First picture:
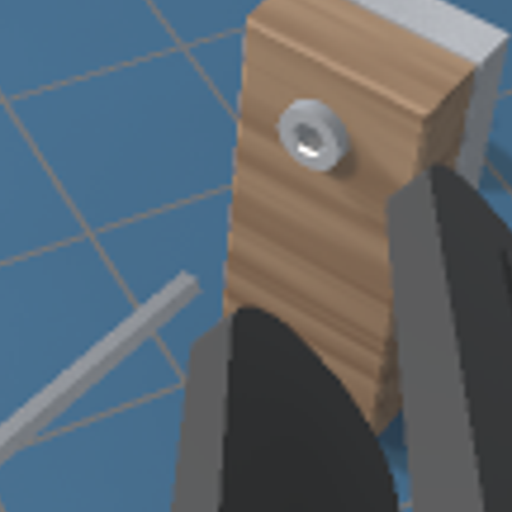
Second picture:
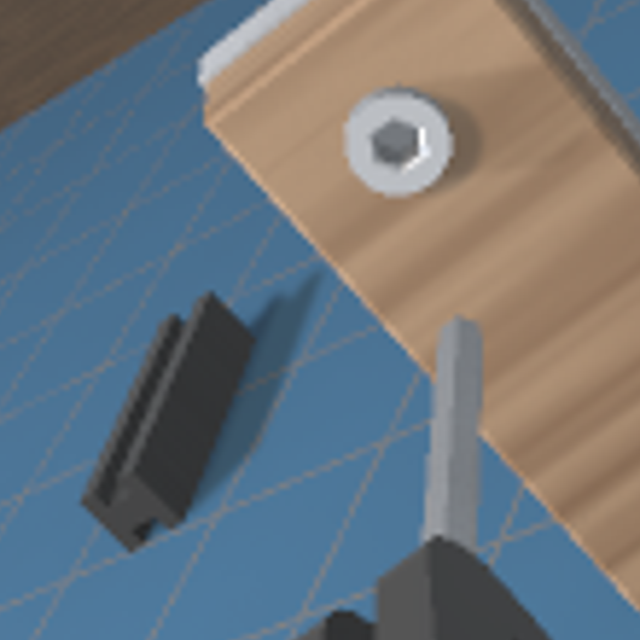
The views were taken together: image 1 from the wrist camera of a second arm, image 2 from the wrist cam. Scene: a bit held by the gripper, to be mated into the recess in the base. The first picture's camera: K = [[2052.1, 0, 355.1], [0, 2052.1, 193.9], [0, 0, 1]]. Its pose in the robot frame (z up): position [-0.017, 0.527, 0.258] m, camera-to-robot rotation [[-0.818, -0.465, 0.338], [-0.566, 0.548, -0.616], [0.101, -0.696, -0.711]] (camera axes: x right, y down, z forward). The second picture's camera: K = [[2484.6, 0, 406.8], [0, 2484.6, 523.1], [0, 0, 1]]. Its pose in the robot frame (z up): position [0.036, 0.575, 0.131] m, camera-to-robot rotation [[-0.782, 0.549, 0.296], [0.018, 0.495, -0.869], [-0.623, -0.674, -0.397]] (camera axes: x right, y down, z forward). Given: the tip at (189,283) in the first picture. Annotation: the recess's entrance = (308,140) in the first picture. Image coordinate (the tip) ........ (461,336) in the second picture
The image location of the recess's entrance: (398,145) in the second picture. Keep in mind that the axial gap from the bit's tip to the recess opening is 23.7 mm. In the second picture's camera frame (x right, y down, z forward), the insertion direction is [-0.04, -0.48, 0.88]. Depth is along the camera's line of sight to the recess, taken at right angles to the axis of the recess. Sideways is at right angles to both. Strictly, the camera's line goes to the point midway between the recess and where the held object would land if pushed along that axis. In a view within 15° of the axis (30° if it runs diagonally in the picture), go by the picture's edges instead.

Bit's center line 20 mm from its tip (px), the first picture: (96,363)
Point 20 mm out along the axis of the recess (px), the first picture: (222,223)
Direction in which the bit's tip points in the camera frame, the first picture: [0.53, -0.47, 0.70]
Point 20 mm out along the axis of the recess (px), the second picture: (406,224)
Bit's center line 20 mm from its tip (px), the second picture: (456,419)
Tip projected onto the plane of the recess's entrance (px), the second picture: (446,235)
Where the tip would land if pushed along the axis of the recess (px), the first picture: (289,184)

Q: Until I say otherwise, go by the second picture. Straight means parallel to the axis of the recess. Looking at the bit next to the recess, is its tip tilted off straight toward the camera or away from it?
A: Its tip is tilted off away from the camera.

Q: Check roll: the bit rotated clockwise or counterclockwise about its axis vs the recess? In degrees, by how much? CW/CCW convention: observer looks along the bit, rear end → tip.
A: Can't tell exactly from this view: somewhere between 11 deg clockwise and 22 deg counterclockwise. A closer look or another angle would help.

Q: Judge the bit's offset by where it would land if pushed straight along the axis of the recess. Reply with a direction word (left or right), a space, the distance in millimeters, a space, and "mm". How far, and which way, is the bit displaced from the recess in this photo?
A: right 3.5 mm

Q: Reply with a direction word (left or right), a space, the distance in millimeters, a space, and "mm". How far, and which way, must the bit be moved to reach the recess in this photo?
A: left 3.5 mm

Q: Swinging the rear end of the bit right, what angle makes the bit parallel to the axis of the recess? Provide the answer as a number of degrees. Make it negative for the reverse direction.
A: 4

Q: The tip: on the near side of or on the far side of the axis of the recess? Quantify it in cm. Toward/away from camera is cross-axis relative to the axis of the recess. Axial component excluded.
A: 0.96 cm to the far side

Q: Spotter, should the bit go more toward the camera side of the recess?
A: Yes
